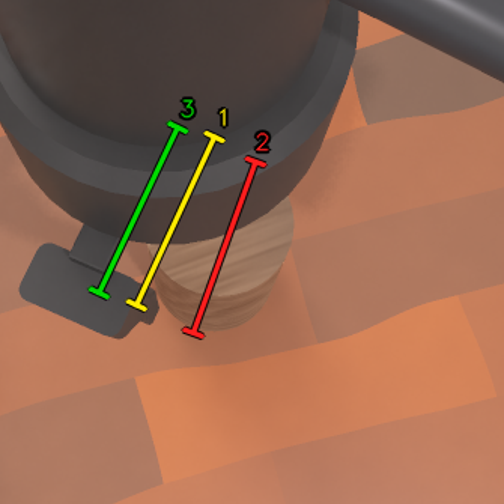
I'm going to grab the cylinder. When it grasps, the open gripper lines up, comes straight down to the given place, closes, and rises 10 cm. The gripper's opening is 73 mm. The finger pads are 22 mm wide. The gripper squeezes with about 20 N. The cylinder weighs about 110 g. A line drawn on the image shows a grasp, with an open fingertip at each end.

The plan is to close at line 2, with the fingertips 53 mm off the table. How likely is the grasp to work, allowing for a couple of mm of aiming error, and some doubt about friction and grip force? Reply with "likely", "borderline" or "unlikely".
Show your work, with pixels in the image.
Open fingertips: [193, 332] and [255, 161]
Way in: clear.
The fingers overlap it by 30 mm from their tips.
Width at the pads: 53 mm
Once gripped, the pads press on it head-on.
Weight: about 110 g
Center of mass: [216, 249], 3 mm horizontally from the middle of where it's gripped
The pads can hold that.
Answer: likely
